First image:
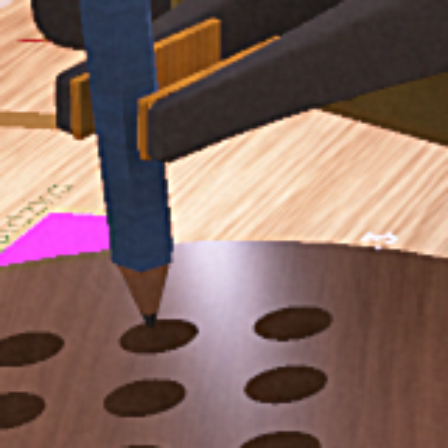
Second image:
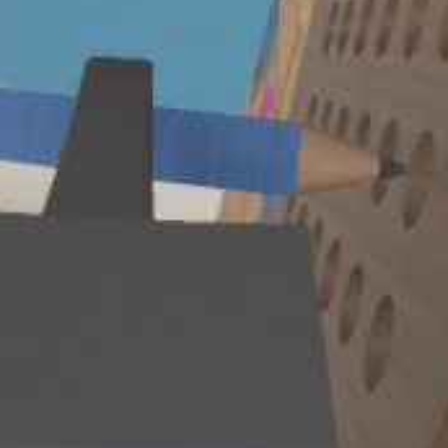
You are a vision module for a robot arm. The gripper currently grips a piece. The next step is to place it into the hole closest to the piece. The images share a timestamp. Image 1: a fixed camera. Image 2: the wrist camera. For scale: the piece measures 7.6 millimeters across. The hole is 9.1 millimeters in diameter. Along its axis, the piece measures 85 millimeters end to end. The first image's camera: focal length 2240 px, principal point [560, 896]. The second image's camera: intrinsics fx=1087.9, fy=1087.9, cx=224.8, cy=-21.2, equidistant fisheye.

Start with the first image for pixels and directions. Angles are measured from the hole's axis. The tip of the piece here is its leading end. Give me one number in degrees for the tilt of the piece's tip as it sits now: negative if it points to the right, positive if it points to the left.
+5°

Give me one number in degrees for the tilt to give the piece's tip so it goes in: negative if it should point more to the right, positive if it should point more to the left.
-5°

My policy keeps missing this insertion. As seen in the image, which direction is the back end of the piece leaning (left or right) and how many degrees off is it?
Right, 5 degrees

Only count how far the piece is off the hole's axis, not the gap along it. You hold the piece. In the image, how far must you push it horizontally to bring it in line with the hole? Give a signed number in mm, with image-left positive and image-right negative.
-1 mm

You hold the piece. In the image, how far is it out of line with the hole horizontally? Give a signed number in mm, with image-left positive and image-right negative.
+1 mm

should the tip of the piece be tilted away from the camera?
no

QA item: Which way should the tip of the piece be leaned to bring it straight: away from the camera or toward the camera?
The tip should be leaned 11° toward the camera.
